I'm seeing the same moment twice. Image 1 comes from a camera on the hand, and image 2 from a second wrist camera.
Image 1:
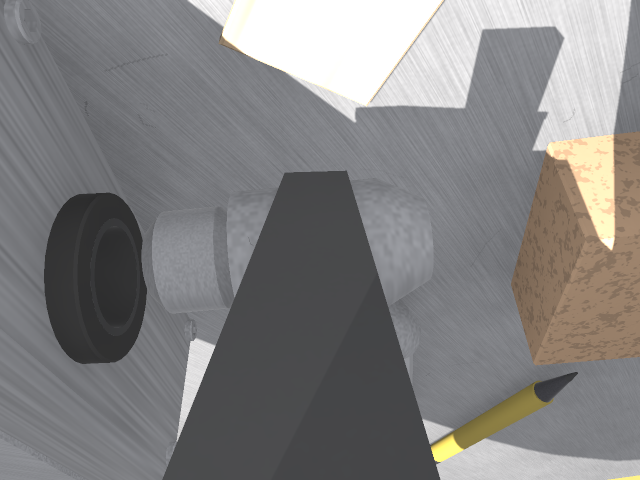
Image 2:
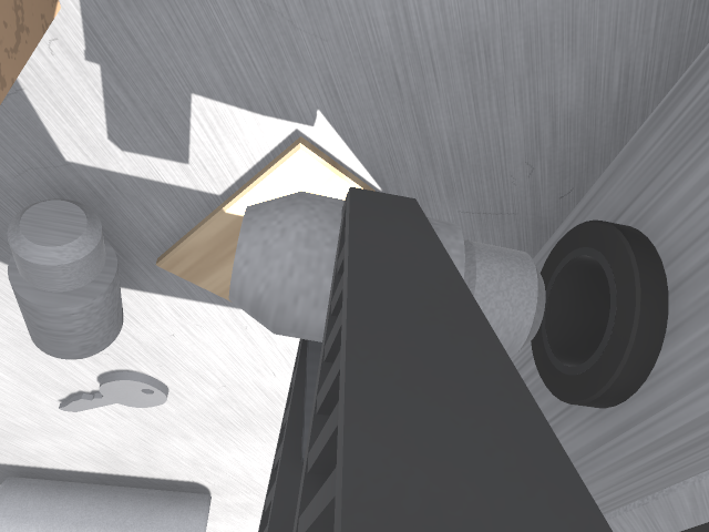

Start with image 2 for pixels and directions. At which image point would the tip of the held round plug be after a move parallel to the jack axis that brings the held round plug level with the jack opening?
x=566, y=314

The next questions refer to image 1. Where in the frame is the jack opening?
x=117, y=276

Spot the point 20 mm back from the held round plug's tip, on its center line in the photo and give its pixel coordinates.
x=277, y=252

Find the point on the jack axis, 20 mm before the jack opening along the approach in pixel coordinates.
x=238, y=270

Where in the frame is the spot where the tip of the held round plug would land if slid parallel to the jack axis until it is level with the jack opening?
x=113, y=265

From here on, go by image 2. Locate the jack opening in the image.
x=575, y=310

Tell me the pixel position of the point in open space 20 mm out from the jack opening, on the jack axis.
x=450, y=289

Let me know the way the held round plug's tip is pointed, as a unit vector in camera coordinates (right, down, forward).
[0.97, 0.19, 0.14]

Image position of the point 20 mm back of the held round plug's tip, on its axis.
x=400, y=283

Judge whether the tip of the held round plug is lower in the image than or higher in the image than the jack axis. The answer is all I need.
lower

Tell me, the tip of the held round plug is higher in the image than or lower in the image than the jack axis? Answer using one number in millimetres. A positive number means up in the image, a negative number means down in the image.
-0.8

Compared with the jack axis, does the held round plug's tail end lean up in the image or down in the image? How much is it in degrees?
1 deg up

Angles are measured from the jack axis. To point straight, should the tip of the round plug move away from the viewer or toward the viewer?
away

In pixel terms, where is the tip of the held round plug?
x=526, y=307

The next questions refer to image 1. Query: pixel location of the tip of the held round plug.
x=154, y=263

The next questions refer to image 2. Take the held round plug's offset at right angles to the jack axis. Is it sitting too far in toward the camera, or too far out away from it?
Too far out away from it

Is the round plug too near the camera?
No

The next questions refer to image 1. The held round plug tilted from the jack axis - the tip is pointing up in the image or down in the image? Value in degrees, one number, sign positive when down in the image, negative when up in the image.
3

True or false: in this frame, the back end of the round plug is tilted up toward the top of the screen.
True

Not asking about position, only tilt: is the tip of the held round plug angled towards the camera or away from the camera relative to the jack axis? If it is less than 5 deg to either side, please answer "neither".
neither
